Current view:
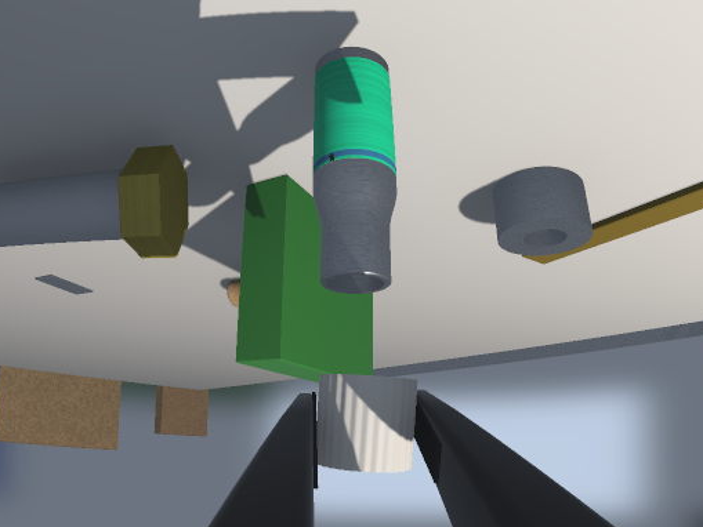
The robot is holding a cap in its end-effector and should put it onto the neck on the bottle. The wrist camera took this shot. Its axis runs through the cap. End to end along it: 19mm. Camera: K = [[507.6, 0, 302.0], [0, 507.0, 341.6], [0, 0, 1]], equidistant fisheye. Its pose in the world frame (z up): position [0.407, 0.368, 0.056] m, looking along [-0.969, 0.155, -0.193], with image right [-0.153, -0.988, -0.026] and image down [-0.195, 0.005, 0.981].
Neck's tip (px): x=355, y=284
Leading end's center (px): x=368, y=377
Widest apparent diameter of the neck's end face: 71 px
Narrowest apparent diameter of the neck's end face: 22 px
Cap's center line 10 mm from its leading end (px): x=365, y=424
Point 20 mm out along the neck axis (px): x=355, y=372
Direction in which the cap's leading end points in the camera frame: [0.07, -0.99, 0.11]
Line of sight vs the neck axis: 72°
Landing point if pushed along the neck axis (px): x=368, y=280

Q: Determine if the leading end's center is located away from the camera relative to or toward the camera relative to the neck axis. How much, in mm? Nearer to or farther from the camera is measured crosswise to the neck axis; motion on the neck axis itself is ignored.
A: 2.7 mm toward

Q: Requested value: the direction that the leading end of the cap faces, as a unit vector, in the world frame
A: [0.08, -0.06, -1.00]

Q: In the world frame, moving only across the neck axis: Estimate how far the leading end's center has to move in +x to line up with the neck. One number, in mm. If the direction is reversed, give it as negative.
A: -2.6

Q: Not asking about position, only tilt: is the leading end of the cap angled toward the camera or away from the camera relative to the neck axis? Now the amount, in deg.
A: 5° toward

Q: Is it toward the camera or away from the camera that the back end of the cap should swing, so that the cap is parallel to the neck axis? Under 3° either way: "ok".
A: Toward

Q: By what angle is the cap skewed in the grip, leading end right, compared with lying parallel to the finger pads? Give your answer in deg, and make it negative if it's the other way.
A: 5

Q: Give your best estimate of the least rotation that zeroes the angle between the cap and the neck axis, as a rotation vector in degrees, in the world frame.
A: [3, 5, 0]

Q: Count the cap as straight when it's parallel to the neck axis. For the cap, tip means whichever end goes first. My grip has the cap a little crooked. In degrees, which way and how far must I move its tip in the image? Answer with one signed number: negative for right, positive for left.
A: 3°
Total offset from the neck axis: 4.0 mm
